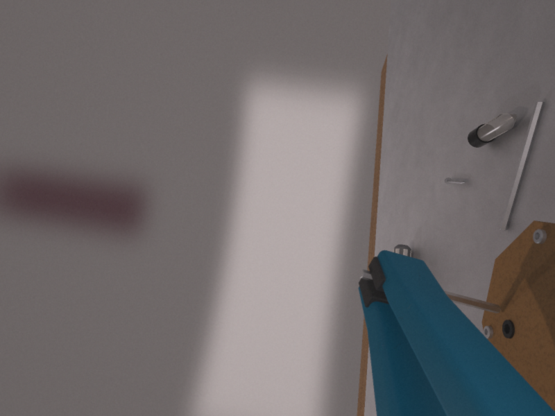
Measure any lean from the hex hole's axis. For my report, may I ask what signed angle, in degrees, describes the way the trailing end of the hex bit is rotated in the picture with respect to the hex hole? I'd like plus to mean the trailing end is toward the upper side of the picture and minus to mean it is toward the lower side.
+5°
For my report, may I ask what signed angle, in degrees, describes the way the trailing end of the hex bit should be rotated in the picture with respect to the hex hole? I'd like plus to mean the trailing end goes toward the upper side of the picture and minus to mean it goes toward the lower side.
-5°
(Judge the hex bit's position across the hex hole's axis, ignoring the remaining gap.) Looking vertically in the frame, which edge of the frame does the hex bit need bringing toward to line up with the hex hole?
The bottom edge
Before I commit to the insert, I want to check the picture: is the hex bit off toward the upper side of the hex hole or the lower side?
It's off toward the upper side in the picture.
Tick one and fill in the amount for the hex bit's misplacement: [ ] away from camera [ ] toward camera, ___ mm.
Away from camera, 7 mm
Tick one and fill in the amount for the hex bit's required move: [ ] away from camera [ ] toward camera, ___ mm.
Toward camera, 7 mm
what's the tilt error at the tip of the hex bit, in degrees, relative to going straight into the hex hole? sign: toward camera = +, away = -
-16°
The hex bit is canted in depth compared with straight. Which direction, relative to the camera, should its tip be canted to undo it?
Toward the camera
